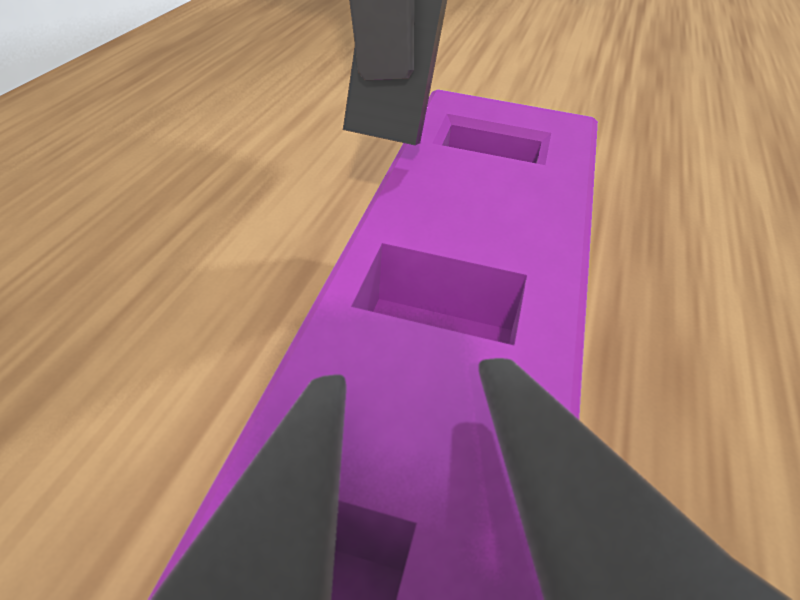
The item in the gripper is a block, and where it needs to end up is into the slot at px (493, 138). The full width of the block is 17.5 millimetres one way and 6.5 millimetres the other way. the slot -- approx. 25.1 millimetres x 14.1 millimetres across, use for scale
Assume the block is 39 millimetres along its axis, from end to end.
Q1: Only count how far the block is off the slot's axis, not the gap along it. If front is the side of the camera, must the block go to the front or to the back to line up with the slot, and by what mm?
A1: To the back, 18.4 mm.
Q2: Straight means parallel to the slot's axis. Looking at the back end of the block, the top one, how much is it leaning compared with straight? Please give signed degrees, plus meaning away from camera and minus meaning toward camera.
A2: +22°
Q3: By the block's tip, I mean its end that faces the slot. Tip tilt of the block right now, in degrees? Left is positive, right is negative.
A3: +5°
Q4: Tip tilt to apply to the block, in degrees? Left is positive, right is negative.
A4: -5°
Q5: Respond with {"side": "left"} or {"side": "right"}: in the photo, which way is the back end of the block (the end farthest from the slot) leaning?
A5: {"side": "right"}
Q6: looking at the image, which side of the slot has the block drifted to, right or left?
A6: left
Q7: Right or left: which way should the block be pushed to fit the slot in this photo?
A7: It should be pushed to the right.
